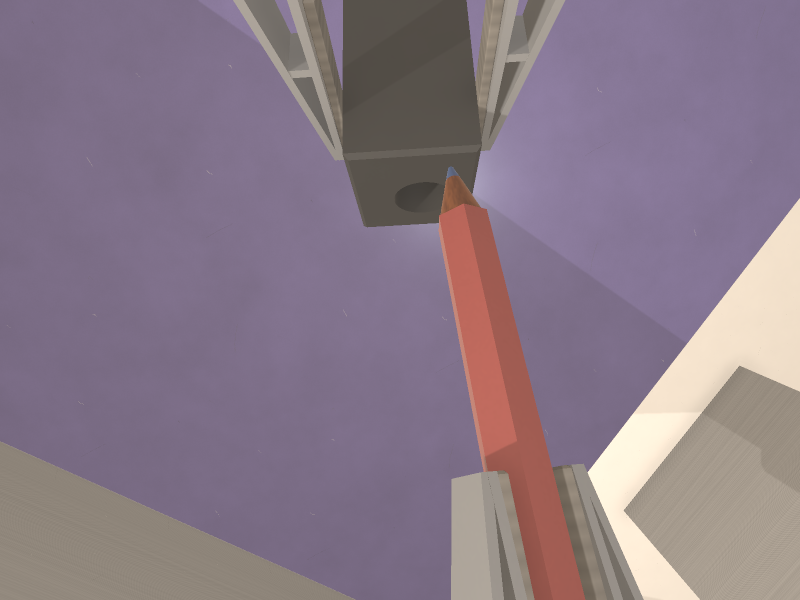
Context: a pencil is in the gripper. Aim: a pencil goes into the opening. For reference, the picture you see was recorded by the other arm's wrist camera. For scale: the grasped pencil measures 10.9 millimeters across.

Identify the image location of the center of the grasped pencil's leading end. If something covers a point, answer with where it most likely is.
(450, 168)

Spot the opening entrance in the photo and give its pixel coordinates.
(423, 198)

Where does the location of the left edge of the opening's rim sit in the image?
(394, 200)

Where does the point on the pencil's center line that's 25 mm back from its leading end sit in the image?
(472, 267)

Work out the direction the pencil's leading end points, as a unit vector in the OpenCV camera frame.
[-0.12, -0.89, 0.44]

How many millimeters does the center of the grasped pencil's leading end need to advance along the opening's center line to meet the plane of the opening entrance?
4.7 mm

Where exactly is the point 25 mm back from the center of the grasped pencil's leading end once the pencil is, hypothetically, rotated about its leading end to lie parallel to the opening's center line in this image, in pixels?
(459, 277)

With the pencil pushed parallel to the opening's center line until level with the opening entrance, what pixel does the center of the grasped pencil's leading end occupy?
(449, 149)

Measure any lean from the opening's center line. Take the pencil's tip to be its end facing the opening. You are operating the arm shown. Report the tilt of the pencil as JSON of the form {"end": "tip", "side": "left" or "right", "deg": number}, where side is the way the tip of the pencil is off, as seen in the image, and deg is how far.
{"end": "tip", "side": "left", "deg": 6}

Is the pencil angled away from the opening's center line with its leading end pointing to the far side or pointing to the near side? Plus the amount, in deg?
8 deg to the far side

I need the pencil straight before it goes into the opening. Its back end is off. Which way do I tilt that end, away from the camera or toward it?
Away from the camera.

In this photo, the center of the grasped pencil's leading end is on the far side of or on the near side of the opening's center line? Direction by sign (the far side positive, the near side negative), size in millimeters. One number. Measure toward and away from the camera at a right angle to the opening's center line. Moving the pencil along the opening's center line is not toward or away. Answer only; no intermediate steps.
-19.5

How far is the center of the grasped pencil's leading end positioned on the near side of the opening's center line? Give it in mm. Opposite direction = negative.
19.5
